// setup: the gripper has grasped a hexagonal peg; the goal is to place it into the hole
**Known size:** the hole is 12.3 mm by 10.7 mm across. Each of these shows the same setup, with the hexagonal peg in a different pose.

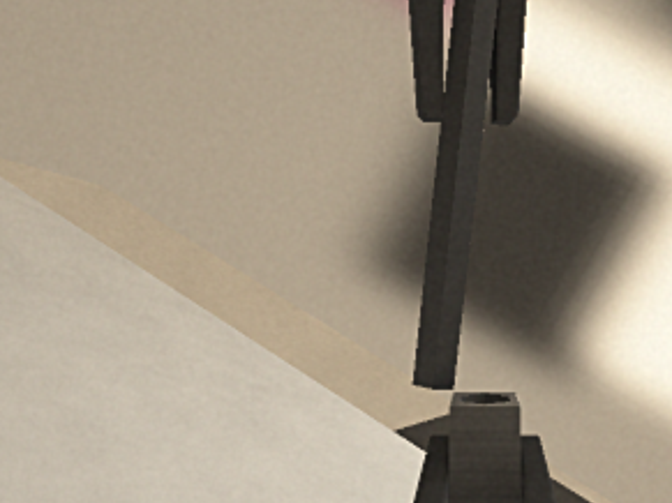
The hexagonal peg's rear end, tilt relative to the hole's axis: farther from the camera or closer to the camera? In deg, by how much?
0°
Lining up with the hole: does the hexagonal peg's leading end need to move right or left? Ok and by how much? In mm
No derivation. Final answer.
right, 11.2 mm
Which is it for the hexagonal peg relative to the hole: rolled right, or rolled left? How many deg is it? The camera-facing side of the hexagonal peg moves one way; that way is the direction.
right, 1°

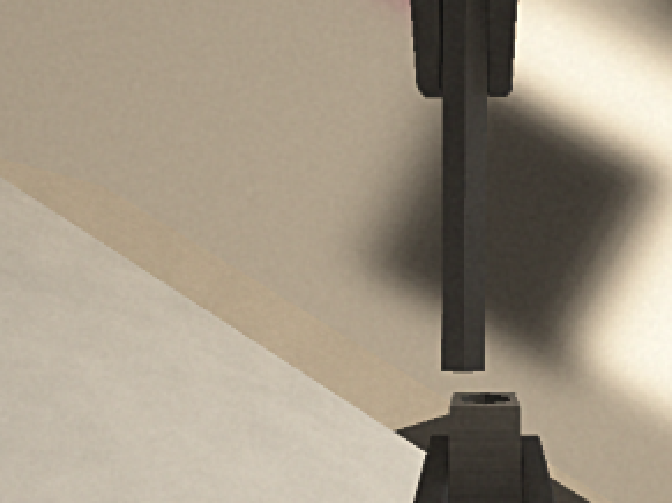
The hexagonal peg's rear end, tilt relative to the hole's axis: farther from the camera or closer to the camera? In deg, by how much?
farther, 2°
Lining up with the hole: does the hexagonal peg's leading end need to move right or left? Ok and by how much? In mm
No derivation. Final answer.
right, 4.8 mm
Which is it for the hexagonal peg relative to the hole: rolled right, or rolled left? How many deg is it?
right, 4°

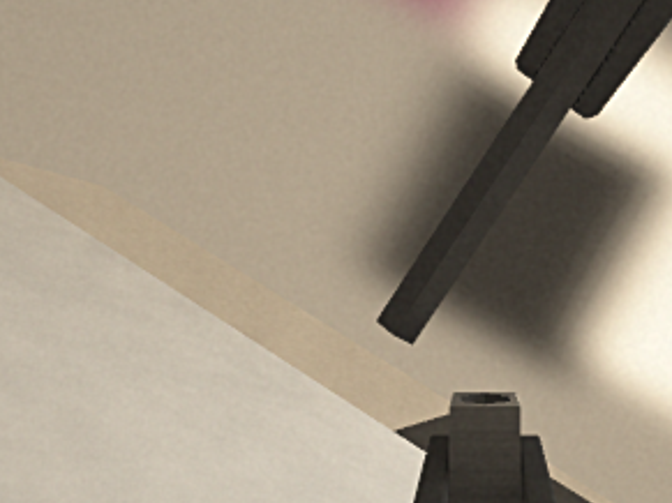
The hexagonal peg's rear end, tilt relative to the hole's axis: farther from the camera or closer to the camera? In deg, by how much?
closer, 7°
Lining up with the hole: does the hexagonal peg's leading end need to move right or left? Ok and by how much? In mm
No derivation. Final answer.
right, 18.9 mm
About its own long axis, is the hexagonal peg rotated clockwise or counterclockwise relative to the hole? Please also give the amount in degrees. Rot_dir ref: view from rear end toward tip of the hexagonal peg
counterclockwise, 2°

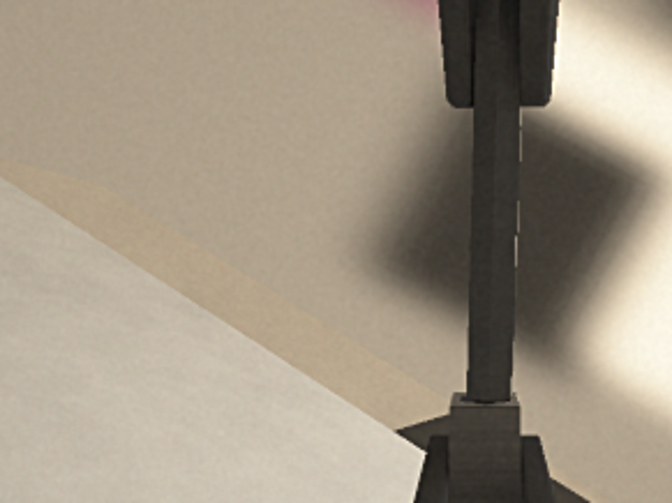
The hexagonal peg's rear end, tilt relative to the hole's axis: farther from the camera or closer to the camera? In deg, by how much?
0°
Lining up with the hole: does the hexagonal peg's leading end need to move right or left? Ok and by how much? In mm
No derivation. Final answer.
left, 1.0 mm
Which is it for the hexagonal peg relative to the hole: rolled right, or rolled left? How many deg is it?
left, 5°

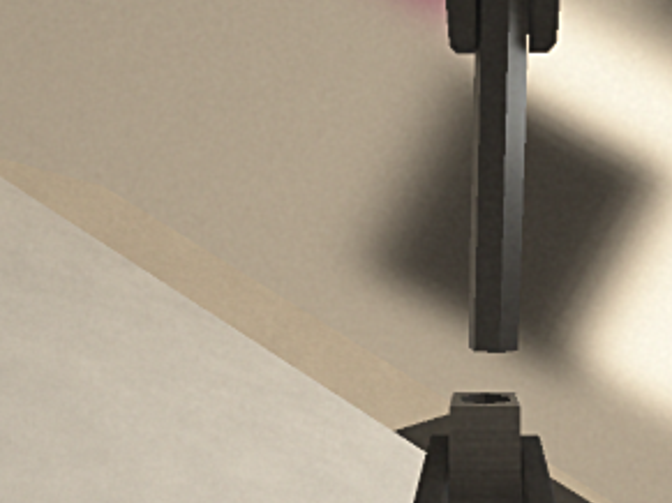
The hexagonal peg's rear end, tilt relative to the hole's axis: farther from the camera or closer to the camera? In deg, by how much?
closer, 3°
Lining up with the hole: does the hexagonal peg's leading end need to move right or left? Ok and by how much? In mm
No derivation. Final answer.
left, 1.7 mm
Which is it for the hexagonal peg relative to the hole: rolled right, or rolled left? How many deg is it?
right, 14°
